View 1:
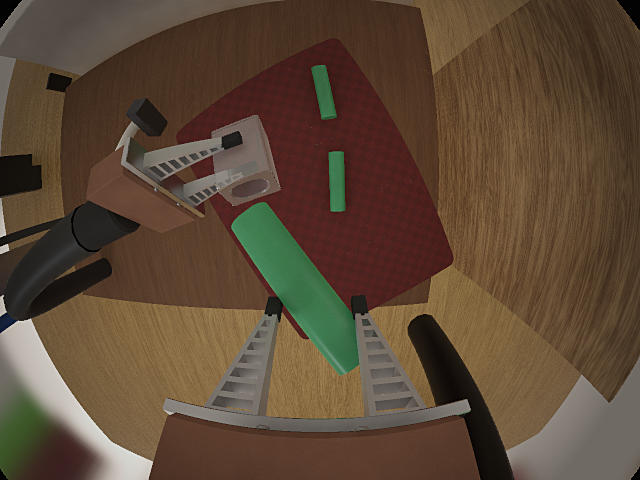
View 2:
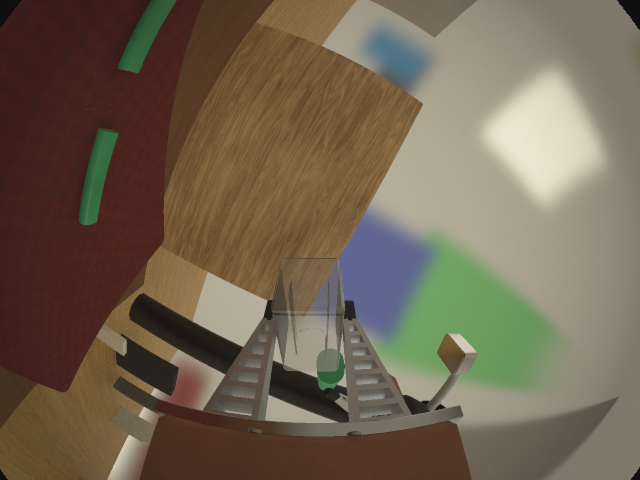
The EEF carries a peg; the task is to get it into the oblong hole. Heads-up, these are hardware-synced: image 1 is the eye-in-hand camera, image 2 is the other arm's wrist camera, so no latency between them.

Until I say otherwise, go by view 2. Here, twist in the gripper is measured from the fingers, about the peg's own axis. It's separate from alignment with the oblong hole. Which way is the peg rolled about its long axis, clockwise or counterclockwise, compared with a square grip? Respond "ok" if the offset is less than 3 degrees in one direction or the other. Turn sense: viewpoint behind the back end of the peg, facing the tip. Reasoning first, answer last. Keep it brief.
Across its tip, its midline runs from (316, 366) to (344, 365)
Square in the fingers, that would run from (316, 366) to (344, 364)
So it's rolled about 1° counterclockwise
So: ok

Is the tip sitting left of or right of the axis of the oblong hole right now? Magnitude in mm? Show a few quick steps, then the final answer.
Tip at (330, 365), oblong hole at (311, 345)
Gap along the axis ≈ 27.8 mm
Pushed straight in, it lands at (331, 345)
Its miss has a component of 20.5 px right
Scale that way ≈ 1.5 px/mm
Offset = 20.5 / 1.5 = 13.7 mm
So: Right, 13.7 mm

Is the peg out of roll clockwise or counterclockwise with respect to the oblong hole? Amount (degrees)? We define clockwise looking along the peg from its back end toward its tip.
Clockwise, 3 degrees

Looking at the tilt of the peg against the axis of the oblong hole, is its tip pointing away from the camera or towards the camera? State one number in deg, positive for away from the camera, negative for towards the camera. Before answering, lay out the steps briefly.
Tip at (330, 365)
50 mm back along its center line: (328, 373)
If it were straight, that would be at (328, 391)
The difference has a component of 16.6 px away from the camera
At about 0.92 px/mm, that's 16.6 / 0.92 = 18.0 mm
Its back end leans asin(18.0 / 50) = 21° that way, so its tip points towards the camera
So: -21

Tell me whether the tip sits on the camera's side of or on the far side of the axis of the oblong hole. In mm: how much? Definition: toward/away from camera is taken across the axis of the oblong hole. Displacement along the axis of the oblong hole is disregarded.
Camera's side, 0.3 mm
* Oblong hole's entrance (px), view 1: (250, 189)
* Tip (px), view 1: (249, 217)
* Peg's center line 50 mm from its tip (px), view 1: (295, 279)
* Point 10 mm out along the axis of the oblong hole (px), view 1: (252, 201)
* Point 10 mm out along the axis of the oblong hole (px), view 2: (311, 353)
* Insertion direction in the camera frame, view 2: [0.00, -0.85, -0.53]
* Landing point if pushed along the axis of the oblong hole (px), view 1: (243, 181)

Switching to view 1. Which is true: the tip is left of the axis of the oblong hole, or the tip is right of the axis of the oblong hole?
Left
